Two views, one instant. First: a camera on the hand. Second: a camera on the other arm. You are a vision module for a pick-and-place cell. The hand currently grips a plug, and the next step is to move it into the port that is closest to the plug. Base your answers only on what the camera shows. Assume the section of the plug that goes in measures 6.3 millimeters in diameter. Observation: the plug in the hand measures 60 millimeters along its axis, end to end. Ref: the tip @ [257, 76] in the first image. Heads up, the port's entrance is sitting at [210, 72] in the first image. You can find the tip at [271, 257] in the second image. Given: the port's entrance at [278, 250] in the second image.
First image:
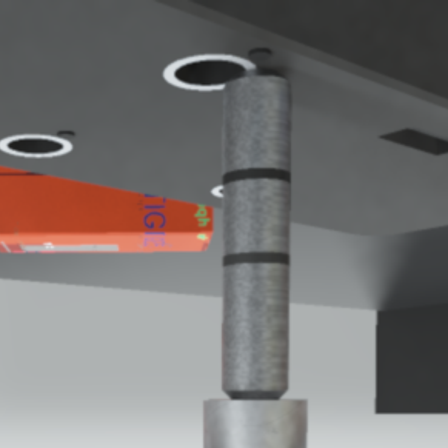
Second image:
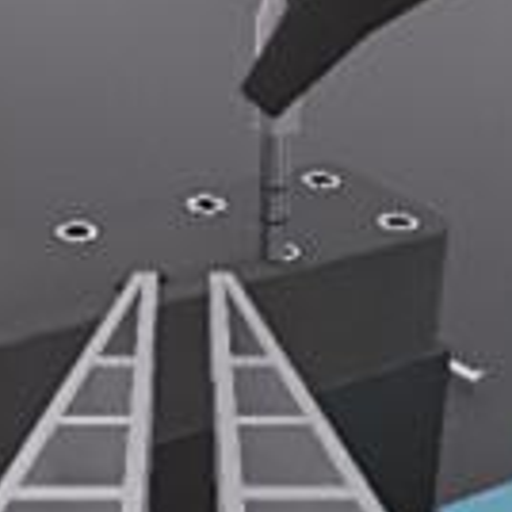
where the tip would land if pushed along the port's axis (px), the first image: [257, 74]
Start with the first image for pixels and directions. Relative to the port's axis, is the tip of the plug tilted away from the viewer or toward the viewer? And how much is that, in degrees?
1.5 degrees toward
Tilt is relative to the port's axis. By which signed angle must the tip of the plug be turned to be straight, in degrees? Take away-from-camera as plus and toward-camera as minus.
+1.5°
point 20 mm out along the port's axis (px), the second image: [284, 166]
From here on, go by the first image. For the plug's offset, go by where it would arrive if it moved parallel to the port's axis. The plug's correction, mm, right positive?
-4.3 mm
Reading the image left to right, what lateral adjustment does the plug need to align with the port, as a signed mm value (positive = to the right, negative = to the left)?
-4.3 mm
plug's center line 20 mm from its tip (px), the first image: [255, 294]
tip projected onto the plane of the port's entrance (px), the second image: [271, 258]
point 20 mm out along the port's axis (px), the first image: [209, 290]
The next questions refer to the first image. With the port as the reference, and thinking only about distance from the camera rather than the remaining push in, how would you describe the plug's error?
Further from the camera than the target
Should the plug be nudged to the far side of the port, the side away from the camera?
No
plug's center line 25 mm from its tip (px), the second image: [275, 149]
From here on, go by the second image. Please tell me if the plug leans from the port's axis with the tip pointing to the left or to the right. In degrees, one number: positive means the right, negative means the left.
1.5
